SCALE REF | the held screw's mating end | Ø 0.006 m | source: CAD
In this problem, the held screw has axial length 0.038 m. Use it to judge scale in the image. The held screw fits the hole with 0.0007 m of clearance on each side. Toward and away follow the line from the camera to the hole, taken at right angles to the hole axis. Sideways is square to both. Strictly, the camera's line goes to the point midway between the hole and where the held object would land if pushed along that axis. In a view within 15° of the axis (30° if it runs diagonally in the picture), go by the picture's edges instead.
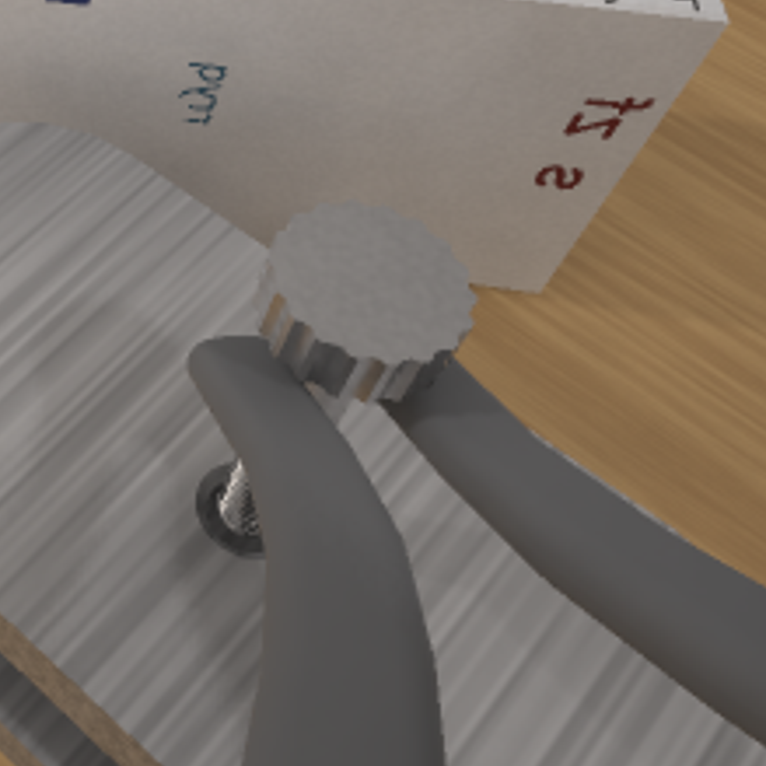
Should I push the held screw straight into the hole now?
Yes. It's lined up and straight, so push it straight in.
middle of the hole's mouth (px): [249, 510]
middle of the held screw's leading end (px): [249, 509]
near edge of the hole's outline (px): [232, 540]
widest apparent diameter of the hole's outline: 86 px
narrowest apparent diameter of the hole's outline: 68 px
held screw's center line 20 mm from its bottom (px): [306, 401]
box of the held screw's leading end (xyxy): [217, 480, 281, 538]
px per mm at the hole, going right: 11.7
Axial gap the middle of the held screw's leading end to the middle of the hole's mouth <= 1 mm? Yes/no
yes
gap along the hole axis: 0.1 mm
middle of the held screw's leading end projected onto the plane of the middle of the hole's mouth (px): [249, 510]
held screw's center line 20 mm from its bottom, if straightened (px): [306, 401]
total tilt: 0°
